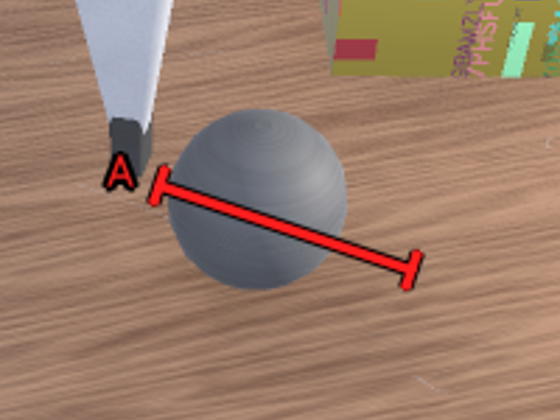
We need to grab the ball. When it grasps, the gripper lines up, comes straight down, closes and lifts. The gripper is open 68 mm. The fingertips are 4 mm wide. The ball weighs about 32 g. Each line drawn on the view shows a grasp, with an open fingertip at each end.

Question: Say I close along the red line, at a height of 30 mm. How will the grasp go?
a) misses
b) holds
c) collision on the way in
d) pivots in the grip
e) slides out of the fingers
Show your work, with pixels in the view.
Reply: Open fingertips: [159, 185] and [411, 270]
Way in: clear.
The fingers overlap it by 12 mm from their tips.
They meet a corner or a slope.
That's too steep for friction to hold.
Answer: e
